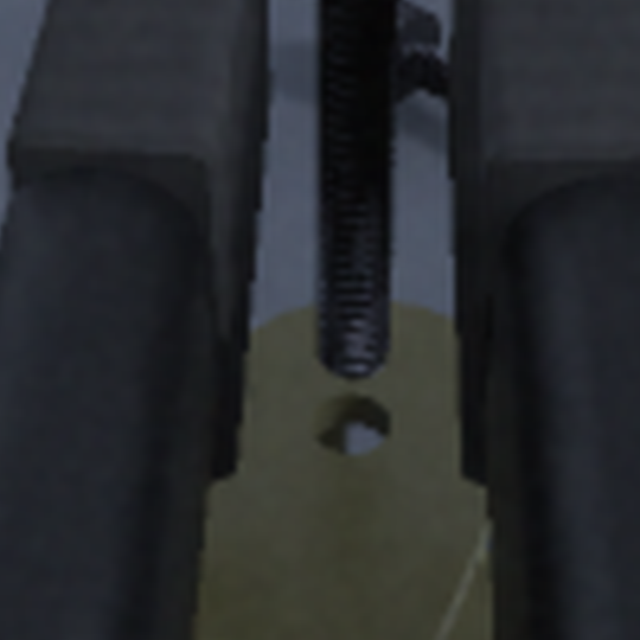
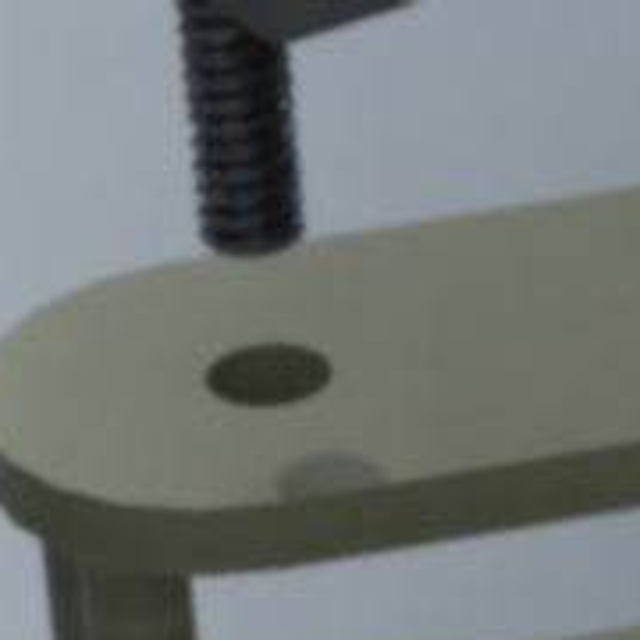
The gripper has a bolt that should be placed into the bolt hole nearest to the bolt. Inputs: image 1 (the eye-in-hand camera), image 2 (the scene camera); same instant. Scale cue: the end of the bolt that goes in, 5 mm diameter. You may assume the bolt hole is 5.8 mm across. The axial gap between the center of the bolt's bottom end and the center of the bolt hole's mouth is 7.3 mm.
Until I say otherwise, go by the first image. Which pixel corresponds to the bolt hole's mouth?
[350, 423]
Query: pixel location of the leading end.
[353, 356]
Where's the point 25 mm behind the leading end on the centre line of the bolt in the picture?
[356, 76]
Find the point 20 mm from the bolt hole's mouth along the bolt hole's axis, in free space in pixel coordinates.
[353, 225]
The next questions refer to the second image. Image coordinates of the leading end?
[252, 233]
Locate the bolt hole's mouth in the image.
[268, 375]
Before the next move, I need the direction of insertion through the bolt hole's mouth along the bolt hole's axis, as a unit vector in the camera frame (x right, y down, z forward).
[0.01, 0.80, 0.60]
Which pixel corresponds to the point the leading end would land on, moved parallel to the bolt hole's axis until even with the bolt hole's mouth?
[265, 374]
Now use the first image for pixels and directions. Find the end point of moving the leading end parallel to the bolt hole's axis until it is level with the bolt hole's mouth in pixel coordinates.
[352, 423]
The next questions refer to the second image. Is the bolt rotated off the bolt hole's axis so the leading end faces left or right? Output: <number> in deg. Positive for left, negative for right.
0
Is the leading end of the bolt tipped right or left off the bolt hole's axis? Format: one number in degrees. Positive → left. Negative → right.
0
